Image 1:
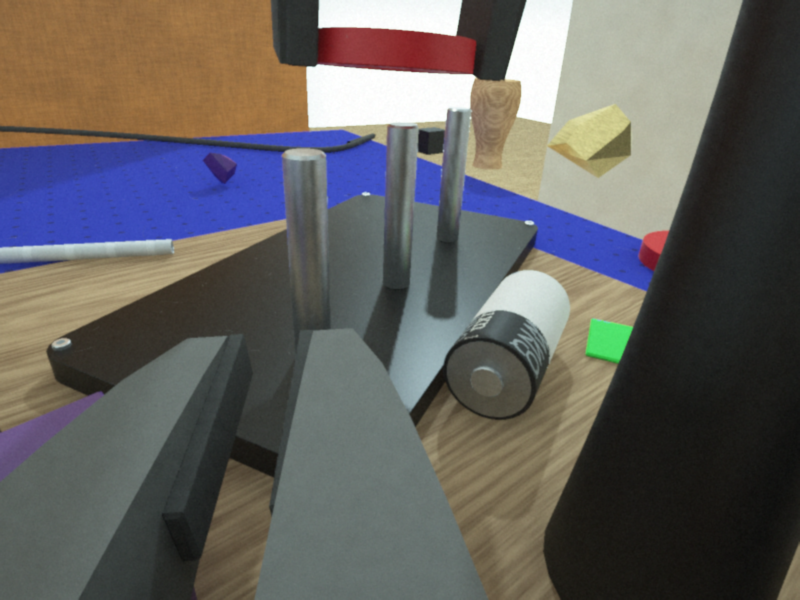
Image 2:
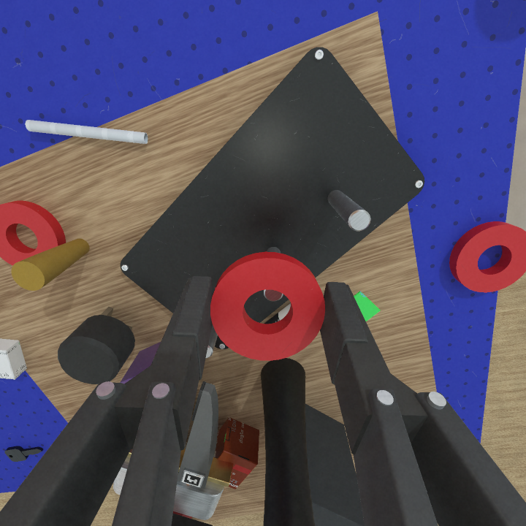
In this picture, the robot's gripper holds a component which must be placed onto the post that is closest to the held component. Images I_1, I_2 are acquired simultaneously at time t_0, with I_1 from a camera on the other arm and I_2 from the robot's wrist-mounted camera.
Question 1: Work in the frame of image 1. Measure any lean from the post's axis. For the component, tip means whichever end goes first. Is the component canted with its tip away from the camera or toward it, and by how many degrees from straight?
Tip toward the camera, 4.5°
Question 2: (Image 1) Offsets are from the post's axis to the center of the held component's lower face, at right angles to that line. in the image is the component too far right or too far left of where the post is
too far left
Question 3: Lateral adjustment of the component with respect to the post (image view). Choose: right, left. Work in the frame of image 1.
Right
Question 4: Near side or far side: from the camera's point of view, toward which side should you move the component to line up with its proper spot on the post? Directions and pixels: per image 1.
Near side
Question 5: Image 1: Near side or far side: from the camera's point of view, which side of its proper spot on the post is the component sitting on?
Far side
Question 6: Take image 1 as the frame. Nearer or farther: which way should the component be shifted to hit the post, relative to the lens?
Nearer
